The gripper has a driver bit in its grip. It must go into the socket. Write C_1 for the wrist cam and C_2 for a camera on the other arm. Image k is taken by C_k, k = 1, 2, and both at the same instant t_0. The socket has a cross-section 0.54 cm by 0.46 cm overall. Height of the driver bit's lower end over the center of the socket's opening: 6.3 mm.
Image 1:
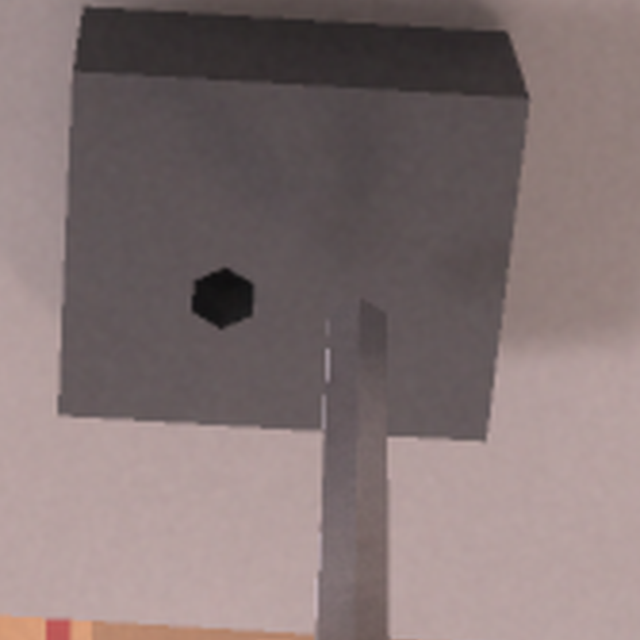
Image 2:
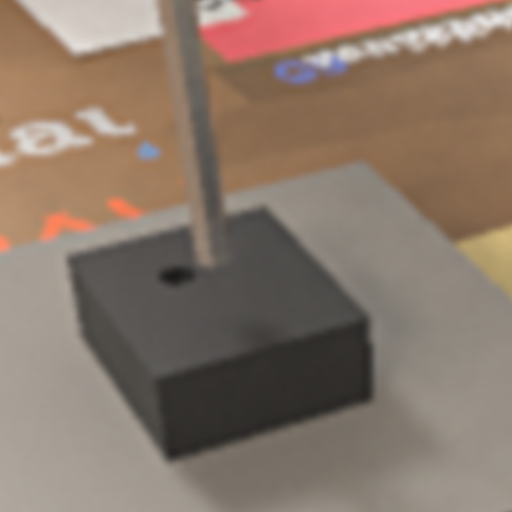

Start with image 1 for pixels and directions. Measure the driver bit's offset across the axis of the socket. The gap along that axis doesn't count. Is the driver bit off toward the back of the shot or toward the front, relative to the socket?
Toward the front
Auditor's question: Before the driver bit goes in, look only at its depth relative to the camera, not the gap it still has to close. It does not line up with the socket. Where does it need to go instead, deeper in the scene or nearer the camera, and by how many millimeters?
Deeper in the scene, 0.9 mm
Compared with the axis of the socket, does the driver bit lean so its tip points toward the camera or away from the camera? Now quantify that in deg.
0°
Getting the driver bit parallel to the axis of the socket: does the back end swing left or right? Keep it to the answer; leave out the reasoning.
Right
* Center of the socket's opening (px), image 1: (223, 298)
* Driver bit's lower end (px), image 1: (356, 323)
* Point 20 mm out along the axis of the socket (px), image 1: (223, 447)
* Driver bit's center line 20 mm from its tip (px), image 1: (354, 485)
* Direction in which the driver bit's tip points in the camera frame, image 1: [0.09, -0.37, 0.92]
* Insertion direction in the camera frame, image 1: [0.02, -0.36, 0.93]
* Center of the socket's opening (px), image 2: (177, 275)
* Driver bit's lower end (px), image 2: (215, 261)
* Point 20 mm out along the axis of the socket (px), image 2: (158, 130)
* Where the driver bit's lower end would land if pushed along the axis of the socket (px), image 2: (220, 305)
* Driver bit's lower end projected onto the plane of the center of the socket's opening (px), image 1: (351, 280)
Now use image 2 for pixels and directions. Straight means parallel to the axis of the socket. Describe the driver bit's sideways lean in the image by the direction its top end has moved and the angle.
Left, 2°
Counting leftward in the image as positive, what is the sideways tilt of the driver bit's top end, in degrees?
2°
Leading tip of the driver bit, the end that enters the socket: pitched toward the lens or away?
Toward the lens
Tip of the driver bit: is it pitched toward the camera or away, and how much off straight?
Toward, 3°
